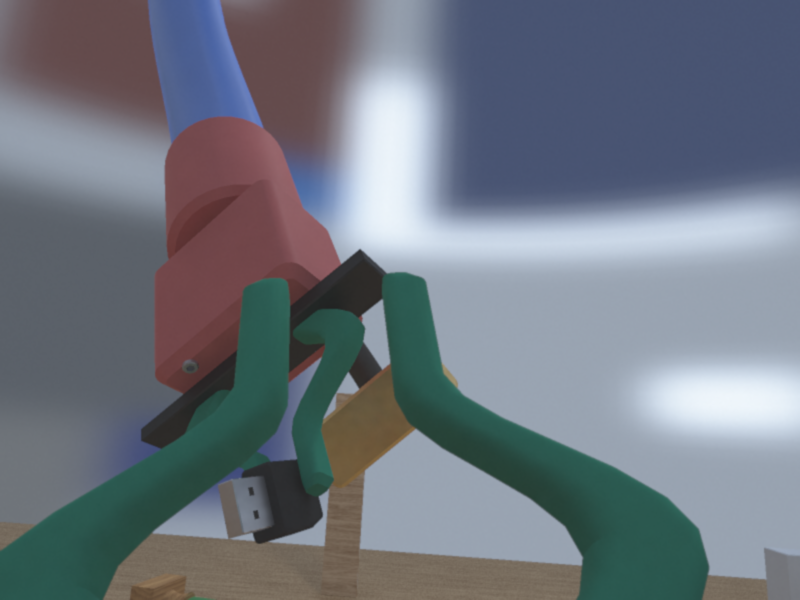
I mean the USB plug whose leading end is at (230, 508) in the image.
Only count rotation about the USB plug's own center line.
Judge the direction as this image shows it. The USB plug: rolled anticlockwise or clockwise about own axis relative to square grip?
Clockwise
